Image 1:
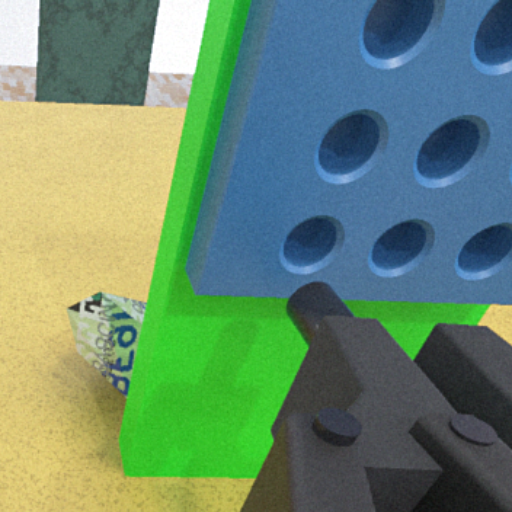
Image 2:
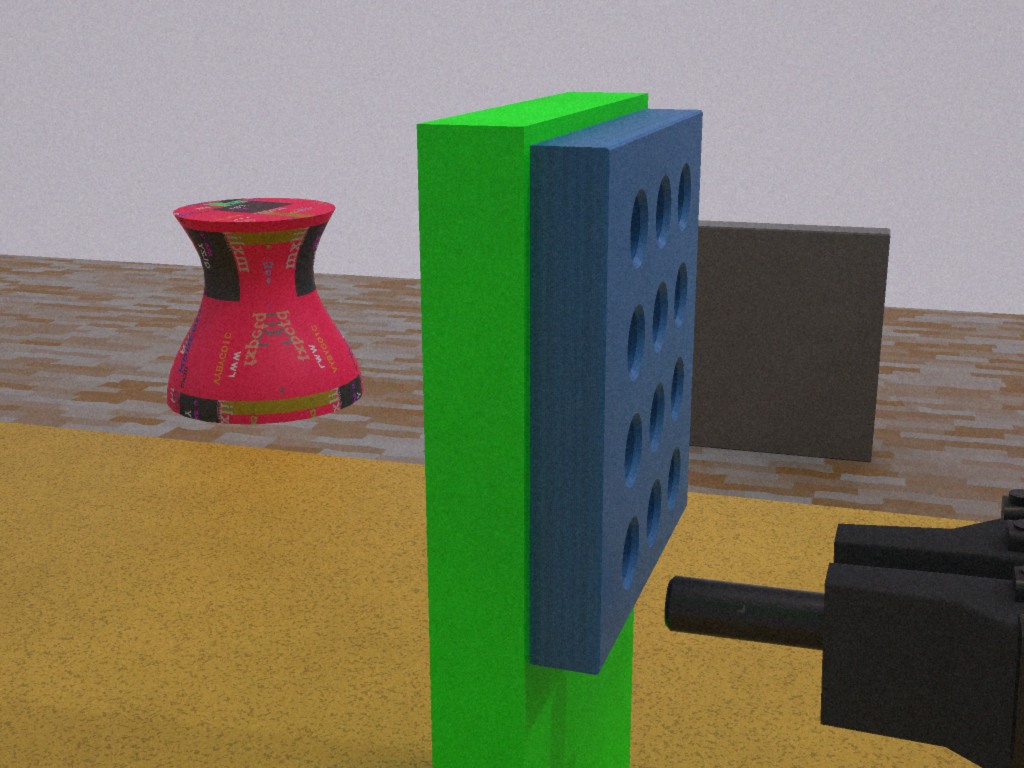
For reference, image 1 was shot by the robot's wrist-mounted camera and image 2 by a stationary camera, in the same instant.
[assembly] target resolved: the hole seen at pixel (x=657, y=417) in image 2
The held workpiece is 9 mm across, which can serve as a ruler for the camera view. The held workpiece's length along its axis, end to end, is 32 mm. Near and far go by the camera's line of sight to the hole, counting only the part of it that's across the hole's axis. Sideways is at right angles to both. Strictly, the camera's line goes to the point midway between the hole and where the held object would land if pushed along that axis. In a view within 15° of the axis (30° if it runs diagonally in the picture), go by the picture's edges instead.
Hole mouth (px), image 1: (450, 152)
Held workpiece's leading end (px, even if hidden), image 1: (307, 300)
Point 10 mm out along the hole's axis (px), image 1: (483, 175)
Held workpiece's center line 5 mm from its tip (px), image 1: (318, 314)
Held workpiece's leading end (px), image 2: (668, 602)
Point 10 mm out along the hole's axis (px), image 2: (715, 422)
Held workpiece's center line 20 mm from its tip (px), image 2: (793, 617)
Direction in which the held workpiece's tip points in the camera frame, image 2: [-0.96, -0.07, 0.27]
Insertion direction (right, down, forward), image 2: [-0.95, -0.09, 0.31]
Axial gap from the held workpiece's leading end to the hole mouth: 6.4 mm
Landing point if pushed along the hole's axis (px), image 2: (629, 596)
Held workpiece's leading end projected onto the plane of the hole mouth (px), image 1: (296, 282)
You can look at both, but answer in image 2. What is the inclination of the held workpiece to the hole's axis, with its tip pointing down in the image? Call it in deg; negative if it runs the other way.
1
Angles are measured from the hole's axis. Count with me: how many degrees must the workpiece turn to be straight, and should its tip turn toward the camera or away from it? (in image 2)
2 degrees, away from the camera.
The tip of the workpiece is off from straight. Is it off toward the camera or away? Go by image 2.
toward
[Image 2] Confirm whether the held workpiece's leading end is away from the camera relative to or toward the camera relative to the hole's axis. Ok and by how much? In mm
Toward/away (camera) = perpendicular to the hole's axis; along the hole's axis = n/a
Toward, 6.5 mm
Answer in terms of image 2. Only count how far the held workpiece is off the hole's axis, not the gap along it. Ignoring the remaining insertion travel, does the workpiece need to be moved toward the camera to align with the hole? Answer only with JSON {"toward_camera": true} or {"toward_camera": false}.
{"toward_camera": false}
